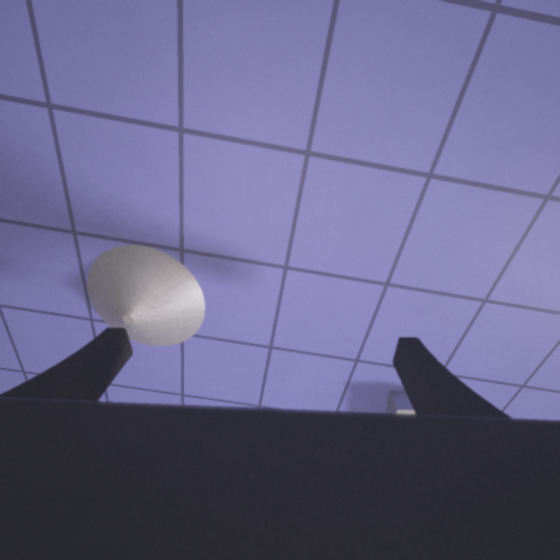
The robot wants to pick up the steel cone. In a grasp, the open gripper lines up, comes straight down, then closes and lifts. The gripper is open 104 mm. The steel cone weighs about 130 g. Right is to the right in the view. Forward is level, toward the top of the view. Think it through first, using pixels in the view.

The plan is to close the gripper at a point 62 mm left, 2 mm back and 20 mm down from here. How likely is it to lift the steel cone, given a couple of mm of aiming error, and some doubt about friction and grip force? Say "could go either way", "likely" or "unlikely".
Open fingertips: (27, 313) and (244, 319)
Their height above the table: 12 mm
Way in: clear.
The fingers overlap it by 5 mm from their tips.
They meet a corner or a slope.
That's too steep for friction to hold.
Answer: unlikely
